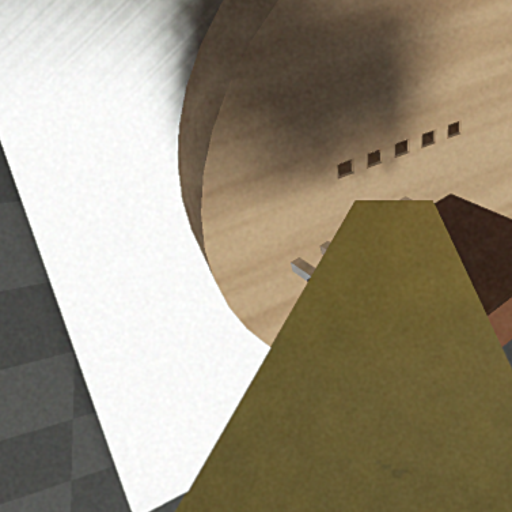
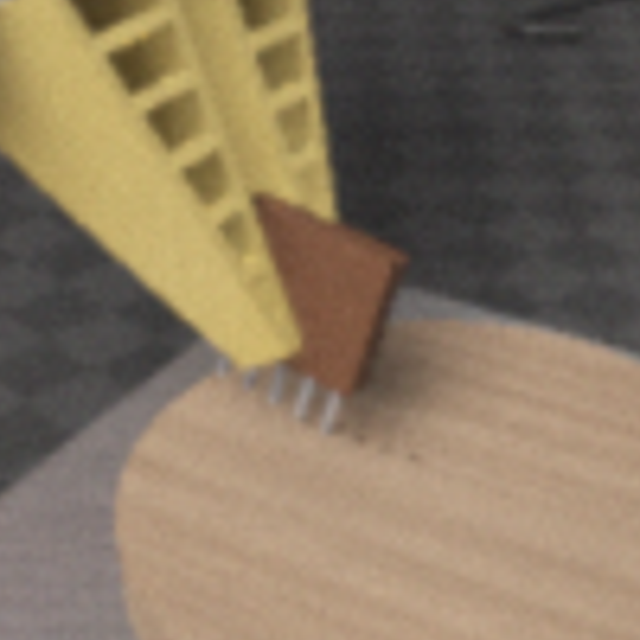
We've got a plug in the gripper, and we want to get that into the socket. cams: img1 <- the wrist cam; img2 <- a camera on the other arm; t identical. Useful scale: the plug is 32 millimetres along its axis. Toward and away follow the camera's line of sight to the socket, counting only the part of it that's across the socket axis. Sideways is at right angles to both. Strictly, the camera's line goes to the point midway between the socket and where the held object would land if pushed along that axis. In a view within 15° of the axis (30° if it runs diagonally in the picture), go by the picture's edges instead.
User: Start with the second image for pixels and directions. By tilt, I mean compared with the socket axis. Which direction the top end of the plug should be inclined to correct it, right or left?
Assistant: It should be inclined to the left.

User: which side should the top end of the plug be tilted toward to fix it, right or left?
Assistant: left

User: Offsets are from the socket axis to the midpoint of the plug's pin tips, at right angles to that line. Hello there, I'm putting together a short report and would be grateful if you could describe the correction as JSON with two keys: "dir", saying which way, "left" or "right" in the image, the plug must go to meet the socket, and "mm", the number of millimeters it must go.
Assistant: {"dir": "right", "mm": 14.1}

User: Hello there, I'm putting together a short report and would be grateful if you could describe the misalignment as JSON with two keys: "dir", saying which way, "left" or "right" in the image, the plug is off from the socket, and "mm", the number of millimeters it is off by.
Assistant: {"dir": "left", "mm": 14.1}

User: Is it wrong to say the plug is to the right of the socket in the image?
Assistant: Yes

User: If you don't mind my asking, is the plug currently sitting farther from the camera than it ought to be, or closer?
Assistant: farther

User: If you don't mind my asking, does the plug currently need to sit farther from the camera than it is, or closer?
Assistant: closer

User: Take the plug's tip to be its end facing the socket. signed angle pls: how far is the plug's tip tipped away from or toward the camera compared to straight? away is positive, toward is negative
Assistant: -6°

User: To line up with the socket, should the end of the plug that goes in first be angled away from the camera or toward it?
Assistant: away

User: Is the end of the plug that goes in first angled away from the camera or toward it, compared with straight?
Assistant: toward
